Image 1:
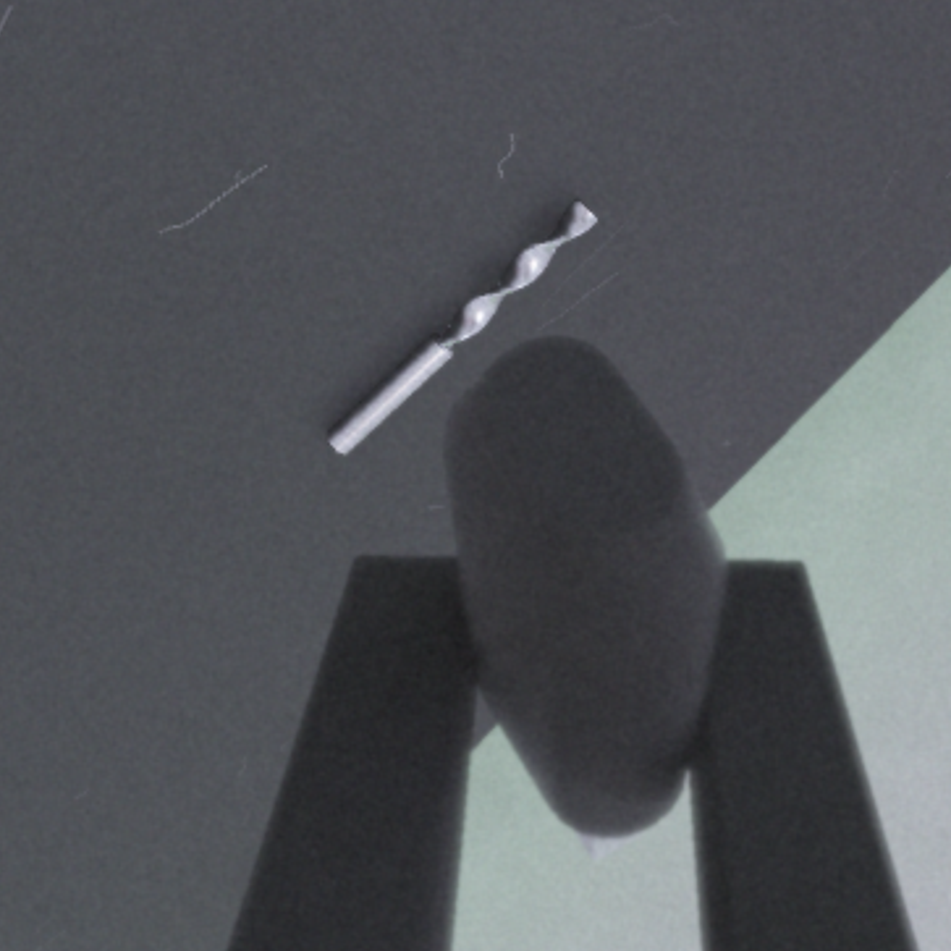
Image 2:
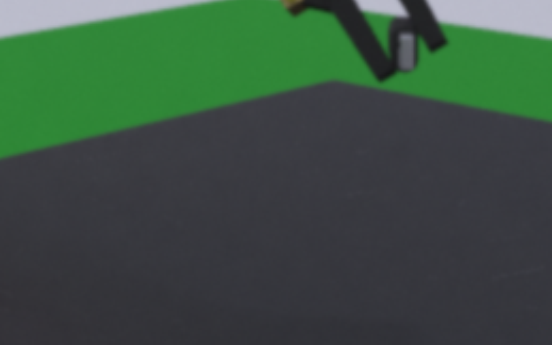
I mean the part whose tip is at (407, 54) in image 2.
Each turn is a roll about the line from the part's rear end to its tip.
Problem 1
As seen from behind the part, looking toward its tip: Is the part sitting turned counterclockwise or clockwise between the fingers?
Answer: counterclockwise
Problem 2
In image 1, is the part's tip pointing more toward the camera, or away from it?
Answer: away
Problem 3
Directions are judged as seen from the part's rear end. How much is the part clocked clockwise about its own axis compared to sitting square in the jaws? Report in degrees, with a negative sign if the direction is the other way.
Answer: -31
